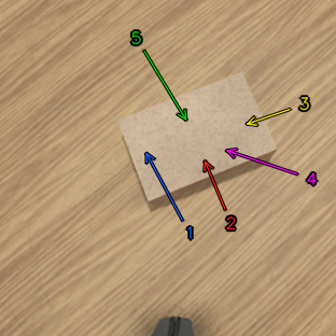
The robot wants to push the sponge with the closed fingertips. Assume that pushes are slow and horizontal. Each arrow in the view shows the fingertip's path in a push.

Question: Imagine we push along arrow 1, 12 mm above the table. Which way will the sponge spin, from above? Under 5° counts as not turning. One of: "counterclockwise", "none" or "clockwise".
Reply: clockwise
